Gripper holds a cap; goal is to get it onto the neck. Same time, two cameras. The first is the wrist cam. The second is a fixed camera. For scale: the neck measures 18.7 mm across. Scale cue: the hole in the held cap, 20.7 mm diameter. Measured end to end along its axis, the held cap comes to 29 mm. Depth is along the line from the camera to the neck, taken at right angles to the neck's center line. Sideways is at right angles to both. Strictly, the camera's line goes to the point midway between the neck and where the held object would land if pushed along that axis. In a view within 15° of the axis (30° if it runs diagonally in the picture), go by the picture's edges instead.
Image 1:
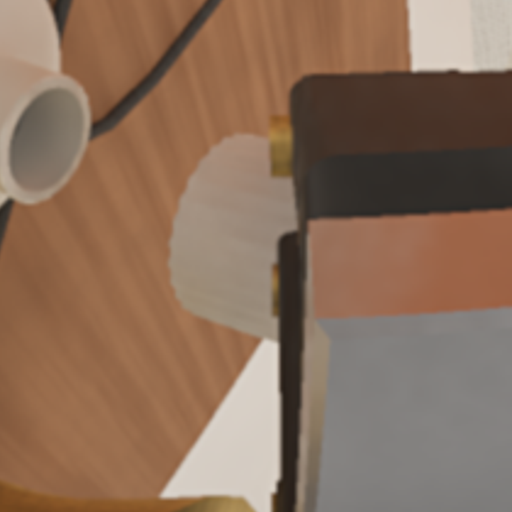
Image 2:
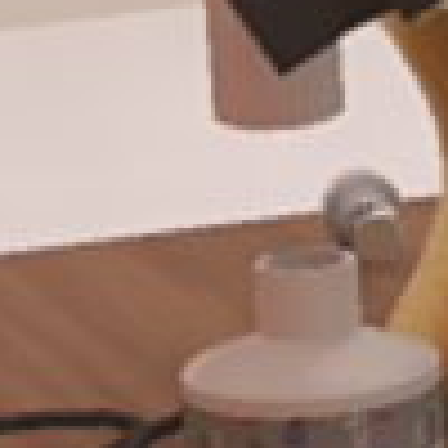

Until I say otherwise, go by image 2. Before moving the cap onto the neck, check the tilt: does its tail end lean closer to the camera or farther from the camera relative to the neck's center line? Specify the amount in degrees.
closer, 6°
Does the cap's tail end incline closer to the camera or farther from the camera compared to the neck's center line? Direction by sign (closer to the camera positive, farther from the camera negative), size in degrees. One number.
+6
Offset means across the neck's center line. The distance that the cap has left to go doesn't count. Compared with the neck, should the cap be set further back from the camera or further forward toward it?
Further forward
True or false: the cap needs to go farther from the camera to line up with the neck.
False
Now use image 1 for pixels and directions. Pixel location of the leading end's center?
(225, 225)
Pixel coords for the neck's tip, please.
(47, 140)
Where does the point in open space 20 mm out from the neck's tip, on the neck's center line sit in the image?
(163, 188)
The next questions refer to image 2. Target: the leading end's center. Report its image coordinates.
(278, 111)
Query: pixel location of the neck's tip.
(305, 259)
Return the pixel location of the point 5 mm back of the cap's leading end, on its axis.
(277, 85)
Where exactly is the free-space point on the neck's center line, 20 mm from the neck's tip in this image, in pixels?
(299, 152)
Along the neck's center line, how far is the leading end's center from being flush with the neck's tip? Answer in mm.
26.9 mm
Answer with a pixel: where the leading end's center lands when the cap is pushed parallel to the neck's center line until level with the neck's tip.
(286, 254)
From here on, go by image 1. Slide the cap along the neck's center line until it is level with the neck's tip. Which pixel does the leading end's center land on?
(68, 161)
